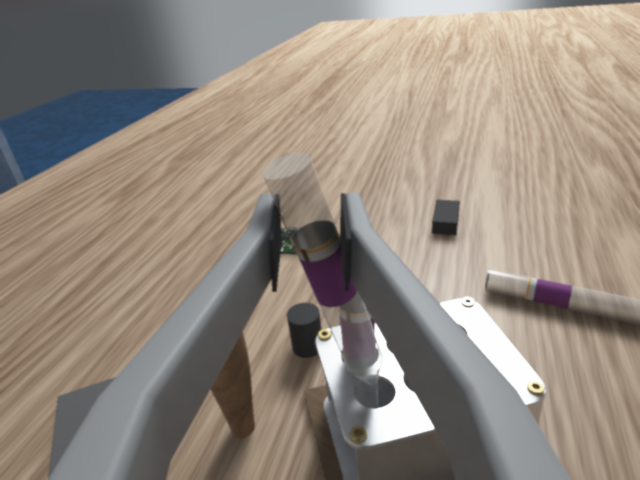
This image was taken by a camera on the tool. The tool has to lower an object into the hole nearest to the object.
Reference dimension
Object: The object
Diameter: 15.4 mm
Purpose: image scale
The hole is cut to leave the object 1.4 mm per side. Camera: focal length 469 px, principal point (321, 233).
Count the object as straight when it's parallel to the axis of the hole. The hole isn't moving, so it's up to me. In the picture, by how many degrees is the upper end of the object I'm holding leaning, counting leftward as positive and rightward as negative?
12°
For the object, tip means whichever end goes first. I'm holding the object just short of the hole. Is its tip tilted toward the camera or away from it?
Away from the camera.
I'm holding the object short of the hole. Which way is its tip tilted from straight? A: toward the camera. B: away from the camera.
B
